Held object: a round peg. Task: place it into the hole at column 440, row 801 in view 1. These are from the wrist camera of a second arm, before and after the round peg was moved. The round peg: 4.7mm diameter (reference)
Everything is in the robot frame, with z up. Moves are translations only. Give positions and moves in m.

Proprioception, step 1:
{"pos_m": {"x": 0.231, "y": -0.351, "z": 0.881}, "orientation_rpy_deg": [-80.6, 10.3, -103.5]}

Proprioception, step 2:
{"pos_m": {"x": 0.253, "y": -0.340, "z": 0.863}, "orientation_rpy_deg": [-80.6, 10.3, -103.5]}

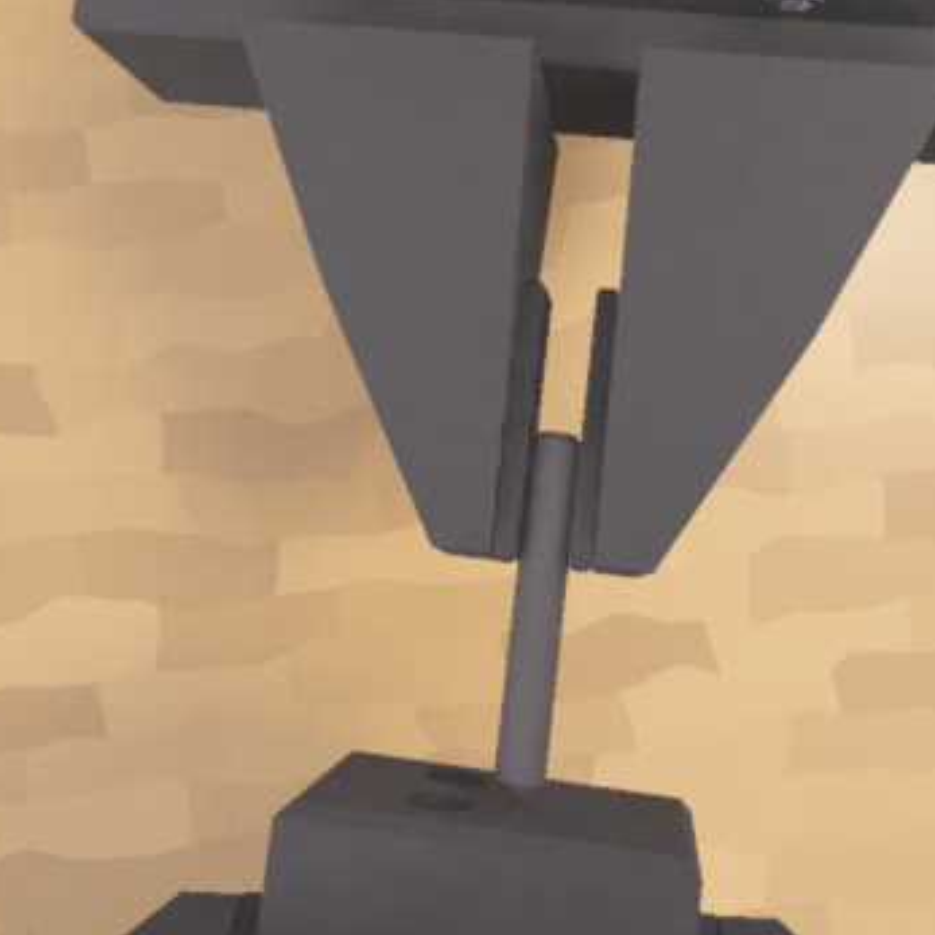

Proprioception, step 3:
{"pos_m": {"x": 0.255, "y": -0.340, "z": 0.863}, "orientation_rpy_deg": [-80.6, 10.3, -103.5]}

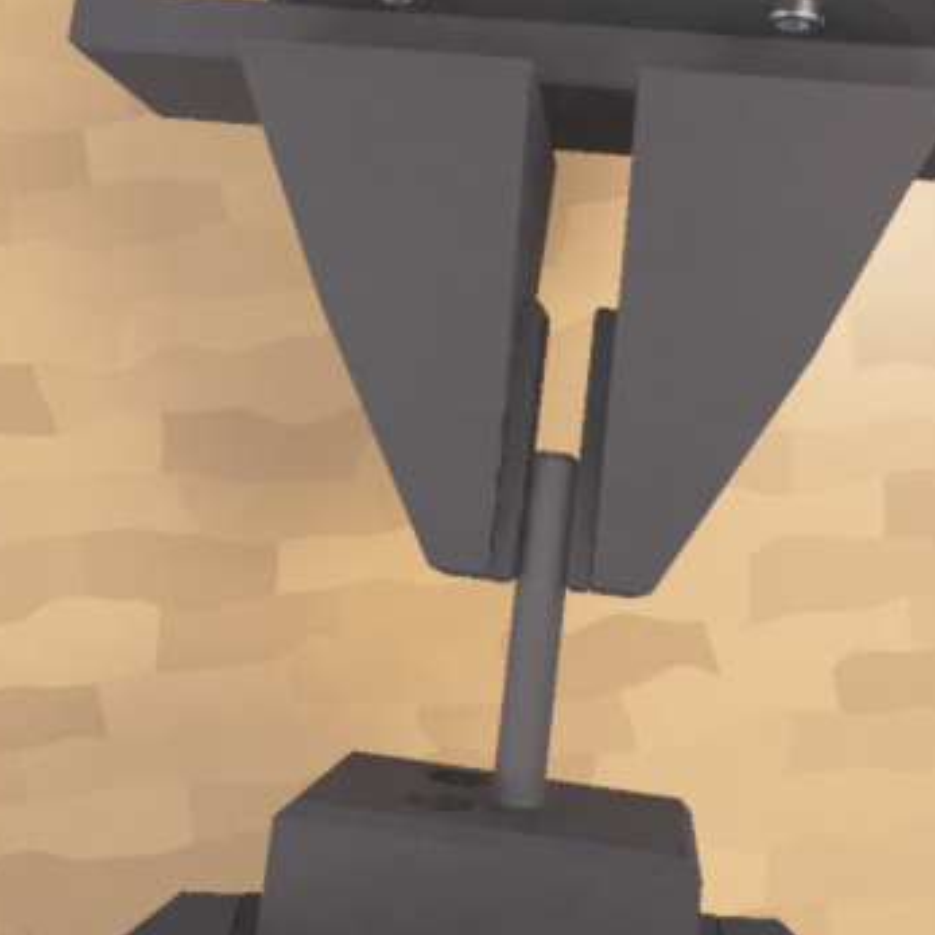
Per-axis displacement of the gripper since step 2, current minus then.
{"x": 0.002, "y": 0.000, "z": 0.000}
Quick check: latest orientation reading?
[-80.6, 10.3, -103.5]
